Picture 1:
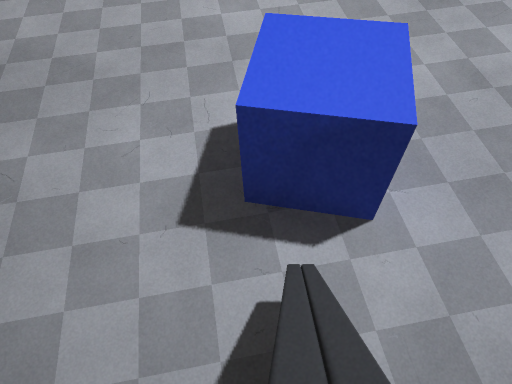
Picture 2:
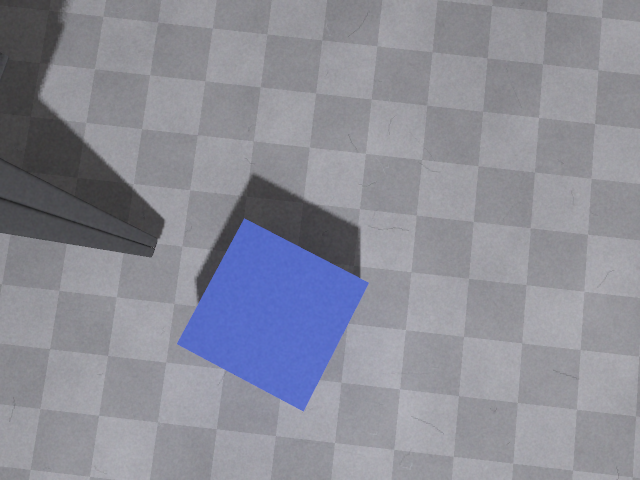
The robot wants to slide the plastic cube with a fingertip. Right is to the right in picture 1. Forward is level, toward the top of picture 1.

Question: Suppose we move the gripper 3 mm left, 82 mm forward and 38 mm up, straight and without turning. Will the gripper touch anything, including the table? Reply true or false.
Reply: true
